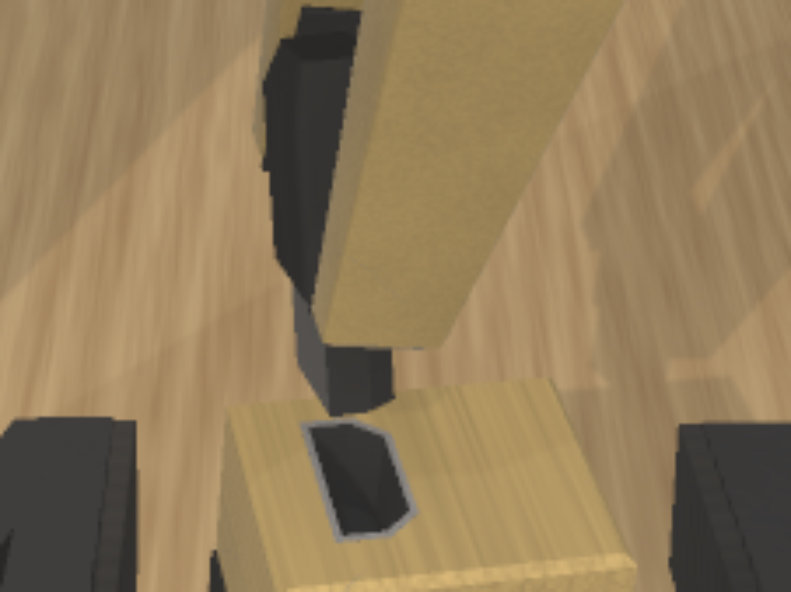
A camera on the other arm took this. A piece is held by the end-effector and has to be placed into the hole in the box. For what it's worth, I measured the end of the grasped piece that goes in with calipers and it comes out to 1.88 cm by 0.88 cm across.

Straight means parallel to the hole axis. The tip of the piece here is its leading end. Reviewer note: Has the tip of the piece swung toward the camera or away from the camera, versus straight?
The tip has swung 20° toward the camera.
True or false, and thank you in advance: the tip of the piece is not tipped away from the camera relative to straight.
True
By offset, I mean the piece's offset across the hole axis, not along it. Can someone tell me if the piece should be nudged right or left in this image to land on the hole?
It should be nudged right.
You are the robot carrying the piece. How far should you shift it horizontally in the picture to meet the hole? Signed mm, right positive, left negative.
+2.9 mm
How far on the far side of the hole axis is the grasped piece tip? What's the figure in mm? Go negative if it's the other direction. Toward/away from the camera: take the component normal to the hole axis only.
-1.0
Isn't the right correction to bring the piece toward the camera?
No
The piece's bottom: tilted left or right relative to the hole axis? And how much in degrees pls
right, 9°
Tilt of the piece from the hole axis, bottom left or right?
right
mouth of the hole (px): (360, 476)
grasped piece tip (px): (347, 386)
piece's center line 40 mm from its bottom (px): (326, 73)
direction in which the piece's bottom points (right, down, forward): [0.07, 0.99, 0.14]
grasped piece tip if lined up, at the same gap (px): (371, 384)
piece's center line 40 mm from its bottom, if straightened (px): (375, 122)
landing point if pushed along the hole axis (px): (337, 479)
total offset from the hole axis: 3.1 mm
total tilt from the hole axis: 22°
